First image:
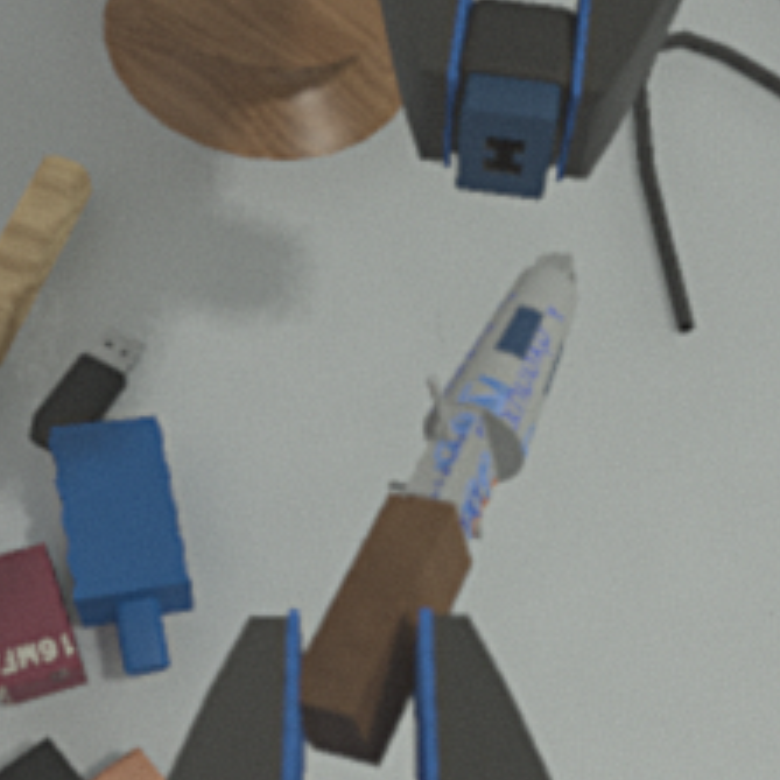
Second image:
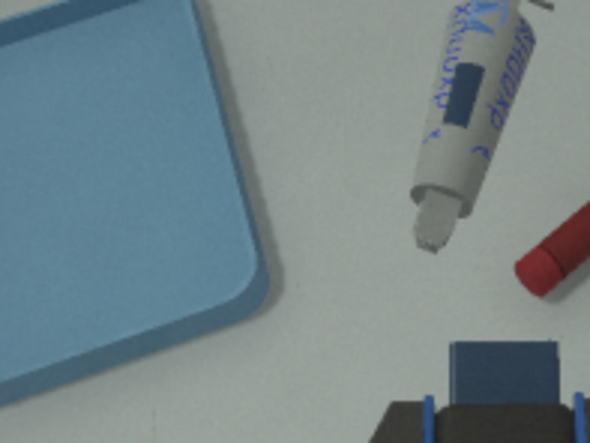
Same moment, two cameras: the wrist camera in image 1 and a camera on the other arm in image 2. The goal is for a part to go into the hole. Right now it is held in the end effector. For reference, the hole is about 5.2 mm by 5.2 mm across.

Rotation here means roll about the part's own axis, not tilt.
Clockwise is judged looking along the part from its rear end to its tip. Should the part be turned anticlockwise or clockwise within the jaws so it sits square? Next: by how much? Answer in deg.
Clockwise, 17°

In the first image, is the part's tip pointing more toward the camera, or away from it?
Away
